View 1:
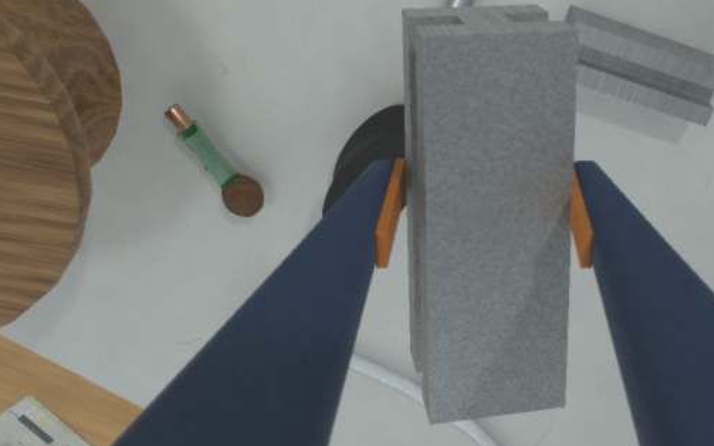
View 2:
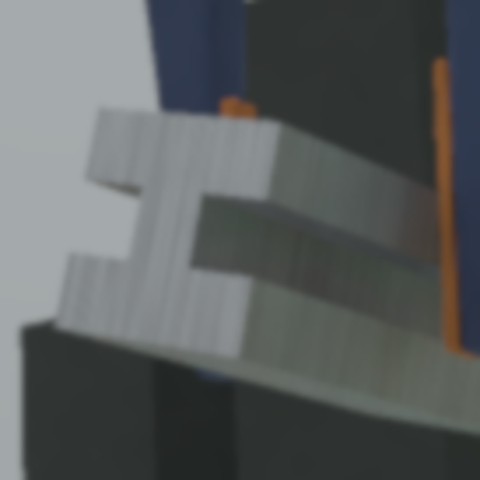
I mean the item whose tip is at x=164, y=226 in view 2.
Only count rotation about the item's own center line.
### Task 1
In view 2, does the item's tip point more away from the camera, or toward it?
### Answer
Toward
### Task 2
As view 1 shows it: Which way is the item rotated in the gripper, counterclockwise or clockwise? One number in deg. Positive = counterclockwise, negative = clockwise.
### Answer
12.4
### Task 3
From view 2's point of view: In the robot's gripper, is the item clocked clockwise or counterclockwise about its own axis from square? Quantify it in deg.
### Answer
12.4 deg clockwise
